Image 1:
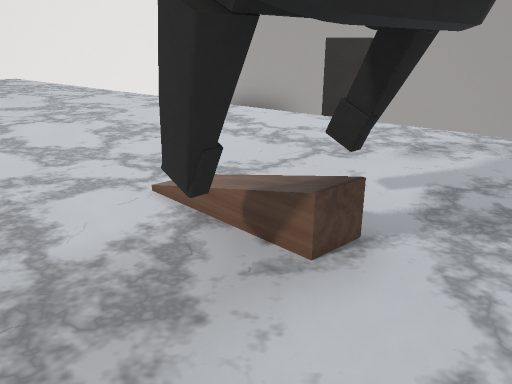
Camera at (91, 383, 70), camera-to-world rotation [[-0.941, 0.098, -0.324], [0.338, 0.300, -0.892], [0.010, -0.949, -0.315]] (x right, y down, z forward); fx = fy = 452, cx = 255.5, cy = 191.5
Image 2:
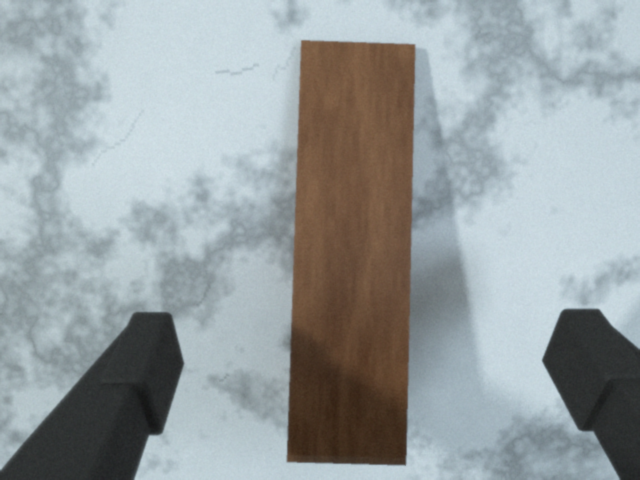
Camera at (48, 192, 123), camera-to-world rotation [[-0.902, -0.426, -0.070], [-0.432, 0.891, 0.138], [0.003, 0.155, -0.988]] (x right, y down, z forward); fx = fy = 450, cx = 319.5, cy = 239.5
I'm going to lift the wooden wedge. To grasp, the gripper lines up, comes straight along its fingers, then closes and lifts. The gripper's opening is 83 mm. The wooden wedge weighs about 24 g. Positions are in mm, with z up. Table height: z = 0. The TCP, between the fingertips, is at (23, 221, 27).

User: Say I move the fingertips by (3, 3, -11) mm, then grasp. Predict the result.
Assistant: It's held firmly, and lifts cleanly.

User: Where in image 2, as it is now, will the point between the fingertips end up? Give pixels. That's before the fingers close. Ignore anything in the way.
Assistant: (343, 325)
